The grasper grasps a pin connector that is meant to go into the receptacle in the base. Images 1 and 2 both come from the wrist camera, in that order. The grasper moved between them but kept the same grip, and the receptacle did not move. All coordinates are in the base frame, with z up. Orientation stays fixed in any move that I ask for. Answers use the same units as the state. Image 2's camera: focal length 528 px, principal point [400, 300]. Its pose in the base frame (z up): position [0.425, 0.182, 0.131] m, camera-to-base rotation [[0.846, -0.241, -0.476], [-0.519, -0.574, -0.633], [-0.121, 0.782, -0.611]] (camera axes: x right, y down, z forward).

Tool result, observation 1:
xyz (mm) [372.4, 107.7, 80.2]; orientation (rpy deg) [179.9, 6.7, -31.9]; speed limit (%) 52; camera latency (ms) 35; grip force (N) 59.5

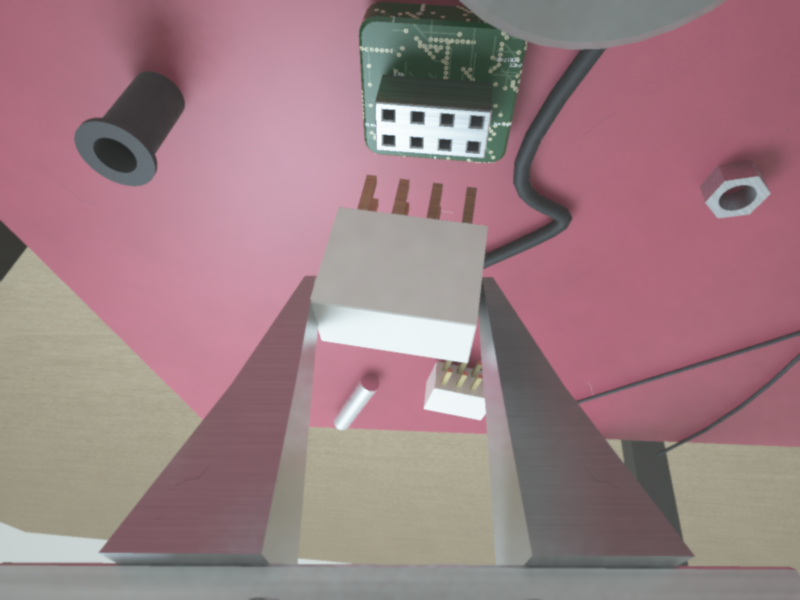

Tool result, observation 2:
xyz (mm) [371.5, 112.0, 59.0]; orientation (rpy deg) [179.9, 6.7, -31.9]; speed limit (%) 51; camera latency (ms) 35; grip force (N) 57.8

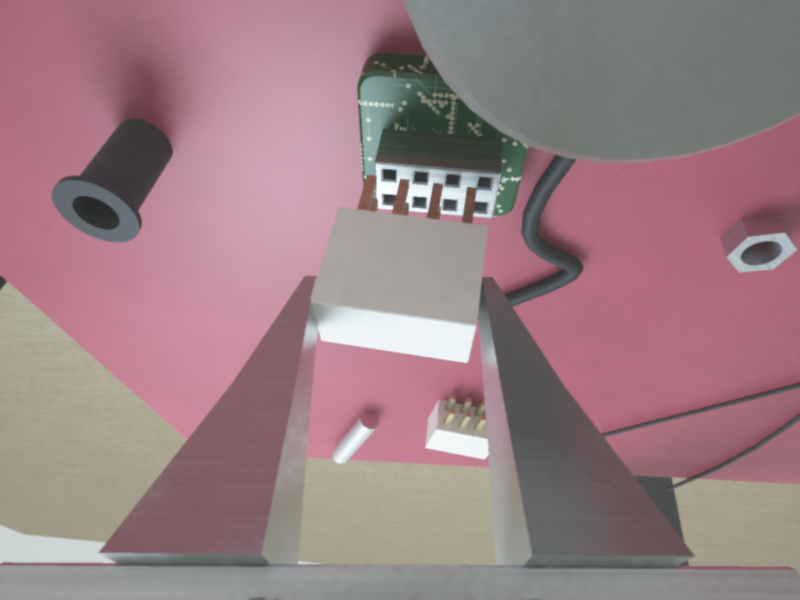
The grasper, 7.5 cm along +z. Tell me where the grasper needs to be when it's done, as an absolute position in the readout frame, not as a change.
[371.5, 112.0, 134.0]
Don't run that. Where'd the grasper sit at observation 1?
[372.4, 107.7, 80.2]
